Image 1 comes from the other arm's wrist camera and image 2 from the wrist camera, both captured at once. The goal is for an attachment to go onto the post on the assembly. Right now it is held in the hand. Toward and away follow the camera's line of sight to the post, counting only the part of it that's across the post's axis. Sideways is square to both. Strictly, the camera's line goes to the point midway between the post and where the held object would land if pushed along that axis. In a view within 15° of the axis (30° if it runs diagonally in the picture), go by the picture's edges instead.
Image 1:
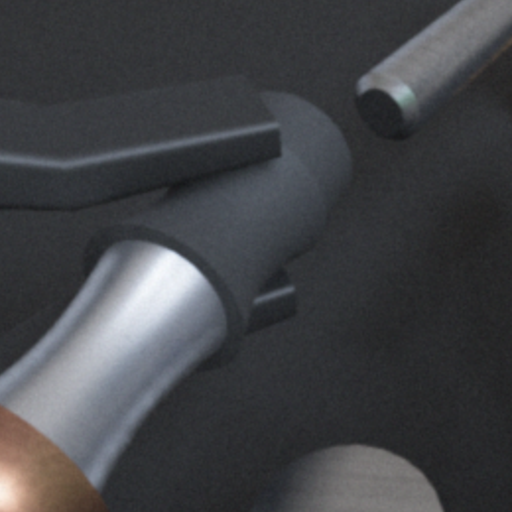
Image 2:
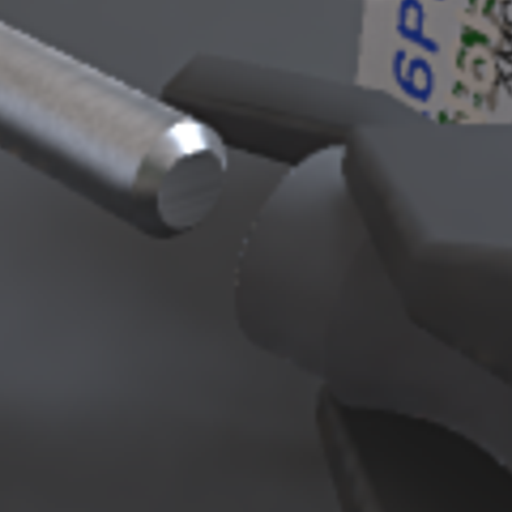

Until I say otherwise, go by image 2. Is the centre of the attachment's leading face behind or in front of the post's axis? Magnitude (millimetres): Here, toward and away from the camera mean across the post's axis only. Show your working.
Image 2: leading end at (304, 247), post at (191, 188)
Image 1: leading end at (290, 150), post at (380, 112)
Let g be the gap along the axis, d the offset away from image 2's camera, and s the offset downward in image 2
s ≈ -0.2 mm
In image 2 it looks 11.9 mm out along the axis: 0.74 g + 0.67 d = 11.9
In image 1 it looks -4.3 mm across the axis (down is positive): 0.99 d + 0.13 s = -4.3
Solving: g = 20.0 mm, d = -4.3 mm
Final answer: 4.3 mm in front

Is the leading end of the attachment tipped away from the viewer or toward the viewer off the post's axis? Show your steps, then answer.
Leading end at (304, 247)
10 mm back along its center line: (391, 289)
If it were straight, that would be at (381, 289)
The difference has a component of 9.7 px away from the viewer
At about 6.59 px/mm, that's 9.7 / 6.59 = 1.5 mm
Its tail end leans asin(1.5 / 10) = 9° that way, so its leading end points toward the viewer
Final answer: Toward

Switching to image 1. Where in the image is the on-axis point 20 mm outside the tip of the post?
(310, 171)

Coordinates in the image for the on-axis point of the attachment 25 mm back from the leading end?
(198, 257)

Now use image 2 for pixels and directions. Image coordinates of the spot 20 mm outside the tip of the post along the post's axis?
(327, 263)

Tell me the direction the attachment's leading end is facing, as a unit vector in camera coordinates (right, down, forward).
[-0.67, -0.39, 0.63]

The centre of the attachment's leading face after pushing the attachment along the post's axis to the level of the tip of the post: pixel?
(167, 172)

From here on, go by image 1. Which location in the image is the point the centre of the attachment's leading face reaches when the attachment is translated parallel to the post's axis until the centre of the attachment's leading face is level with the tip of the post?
(362, 93)

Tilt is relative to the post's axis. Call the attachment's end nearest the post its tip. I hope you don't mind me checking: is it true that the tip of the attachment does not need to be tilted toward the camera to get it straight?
No

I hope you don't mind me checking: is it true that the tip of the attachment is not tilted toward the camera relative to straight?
Yes
